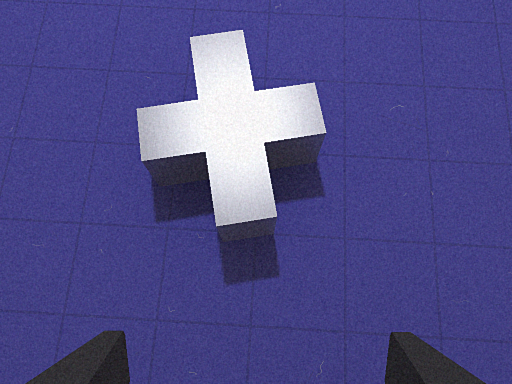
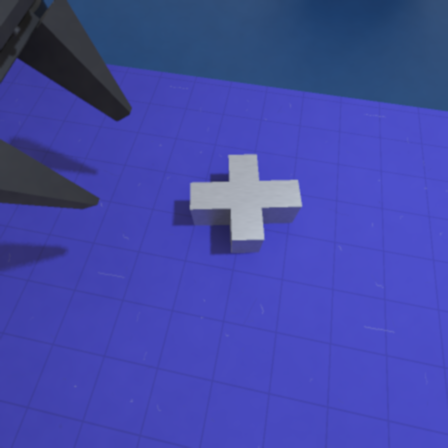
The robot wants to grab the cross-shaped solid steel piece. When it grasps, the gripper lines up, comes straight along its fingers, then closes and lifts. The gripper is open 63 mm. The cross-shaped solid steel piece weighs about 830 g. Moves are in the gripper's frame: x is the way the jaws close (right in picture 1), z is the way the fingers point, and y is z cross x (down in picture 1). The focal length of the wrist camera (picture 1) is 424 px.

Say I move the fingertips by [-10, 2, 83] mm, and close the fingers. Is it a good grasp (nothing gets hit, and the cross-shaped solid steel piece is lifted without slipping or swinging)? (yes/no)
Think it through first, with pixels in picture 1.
Open fingertips: [161, 230] and [307, 231]
Their height above the table: 11 mm
Way in: clear.
The fingers overlap it by 15 mm from their tips.
Width at the pads: 23 mm
Once gripped, the pads press on it head-on.
Weight: about 830 g
Center of mass: [232, 137]
That's more twist than the pads can resist.
Answer: no
